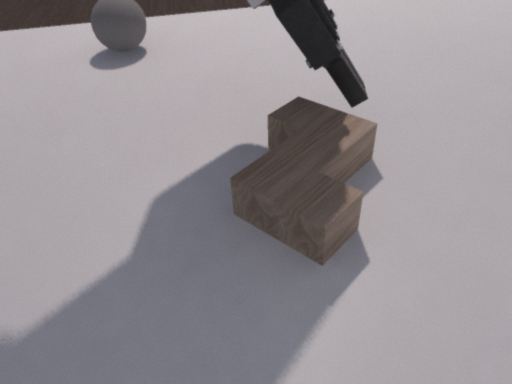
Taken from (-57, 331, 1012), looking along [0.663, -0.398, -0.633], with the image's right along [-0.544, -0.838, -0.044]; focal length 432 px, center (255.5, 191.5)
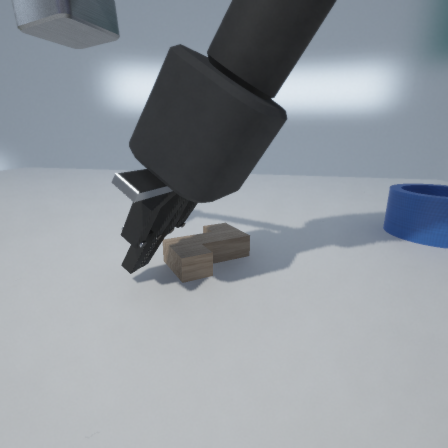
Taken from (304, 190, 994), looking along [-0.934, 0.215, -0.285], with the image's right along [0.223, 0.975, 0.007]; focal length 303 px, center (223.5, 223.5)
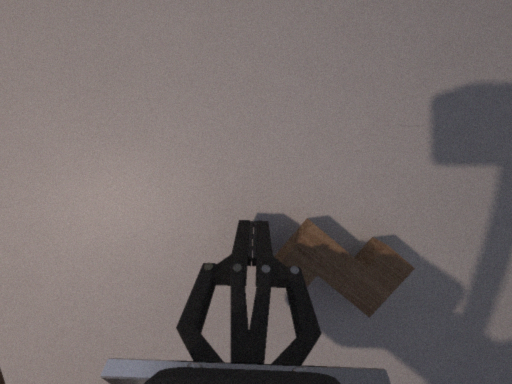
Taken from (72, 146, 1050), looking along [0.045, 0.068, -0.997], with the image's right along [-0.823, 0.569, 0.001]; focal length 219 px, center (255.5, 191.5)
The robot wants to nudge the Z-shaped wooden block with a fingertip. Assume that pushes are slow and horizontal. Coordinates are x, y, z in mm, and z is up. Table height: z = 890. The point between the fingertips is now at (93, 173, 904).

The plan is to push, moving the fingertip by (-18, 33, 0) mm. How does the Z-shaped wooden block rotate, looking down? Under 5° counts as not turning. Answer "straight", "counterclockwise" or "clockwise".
straight

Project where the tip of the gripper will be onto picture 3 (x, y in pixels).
(302, 250)

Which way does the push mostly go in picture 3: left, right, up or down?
right
